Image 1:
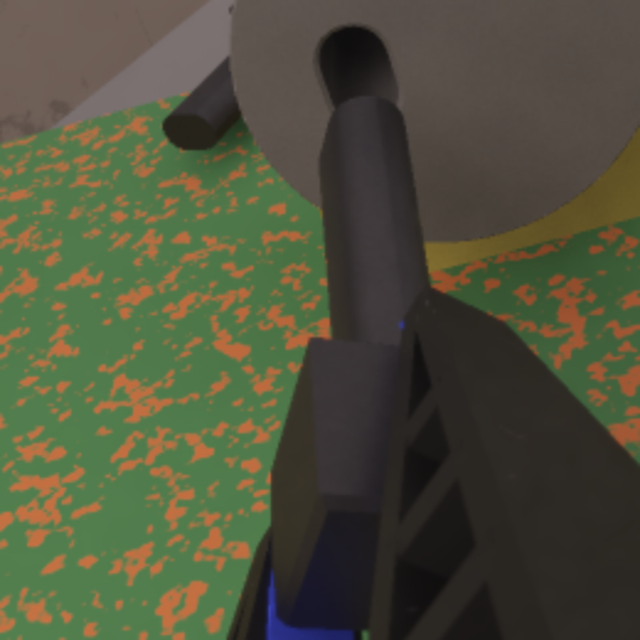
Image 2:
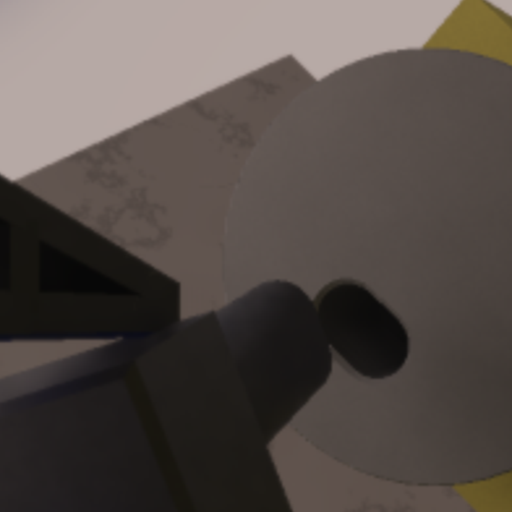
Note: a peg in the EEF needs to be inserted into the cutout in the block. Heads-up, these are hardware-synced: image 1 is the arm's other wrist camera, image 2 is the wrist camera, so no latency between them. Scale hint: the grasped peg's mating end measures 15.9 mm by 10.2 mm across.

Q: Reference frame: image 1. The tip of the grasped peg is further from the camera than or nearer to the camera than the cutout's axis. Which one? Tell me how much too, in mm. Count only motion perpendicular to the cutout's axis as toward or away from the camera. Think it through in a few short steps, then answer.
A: Image 1: tip at [361, 145], cutout at [359, 79]
Image 2: tip at [286, 338], cutout at [360, 331]
Let g be the gap along the axis, d the offset away from image 1's camera, and s the offset to the right in image 1
s ≈ -0.2 mm
In image 1 it looks 8.5 mm out along the axis: 0.41 g + 0.91 d = 8.5
In image 2 it looks 9.5 mm out along the axis: 0.36 g - 0.29 d - 0.89 s = 9.5
Solving: g = 24.5 mm, d = -1.7 mm
=> 1.7 mm nearer

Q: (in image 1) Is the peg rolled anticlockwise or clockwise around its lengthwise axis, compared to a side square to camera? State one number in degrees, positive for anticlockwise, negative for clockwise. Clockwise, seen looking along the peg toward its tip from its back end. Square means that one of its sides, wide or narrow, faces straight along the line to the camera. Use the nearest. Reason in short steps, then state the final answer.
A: Across its tip, its midline runs from [323, 139] to [398, 150]
Square to the camera, that would run from [323, 149] to [399, 140]
So it's rolled about 18° clockwise
=> -18

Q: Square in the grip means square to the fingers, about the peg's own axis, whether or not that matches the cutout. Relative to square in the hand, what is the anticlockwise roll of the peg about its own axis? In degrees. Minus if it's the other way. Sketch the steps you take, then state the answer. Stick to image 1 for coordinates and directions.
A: Across its tip, its midline runs from [323, 139] to [398, 150]
Square in the fingers, that would run from [327, 130] to [394, 159]
So it's rolled about 17° anticlockwise
=> 17

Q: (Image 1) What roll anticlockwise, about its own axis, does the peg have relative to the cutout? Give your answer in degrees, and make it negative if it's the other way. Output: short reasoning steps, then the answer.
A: Across its tip, its midline runs from [323, 139] to [398, 150]
Matched to the cutout, that would run from [324, 155] to [398, 134]
So it's rolled about 30° clockwise
=> -30

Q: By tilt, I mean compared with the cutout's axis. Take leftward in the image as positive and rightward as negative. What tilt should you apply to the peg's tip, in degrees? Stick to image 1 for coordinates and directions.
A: -2°

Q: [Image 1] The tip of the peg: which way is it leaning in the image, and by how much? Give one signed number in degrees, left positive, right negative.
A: 2°

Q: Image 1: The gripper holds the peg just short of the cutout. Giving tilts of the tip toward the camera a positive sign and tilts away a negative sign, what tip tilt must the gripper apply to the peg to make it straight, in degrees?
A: -11°
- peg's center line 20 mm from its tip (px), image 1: [373, 248]
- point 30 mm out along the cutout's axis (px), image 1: [364, 177]
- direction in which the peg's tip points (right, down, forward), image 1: [-0.09, -0.73, 0.68]
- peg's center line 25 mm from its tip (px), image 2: [223, 391]
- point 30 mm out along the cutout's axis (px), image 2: [276, 353]
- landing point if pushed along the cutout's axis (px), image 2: [353, 323]
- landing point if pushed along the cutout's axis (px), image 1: [357, 68]
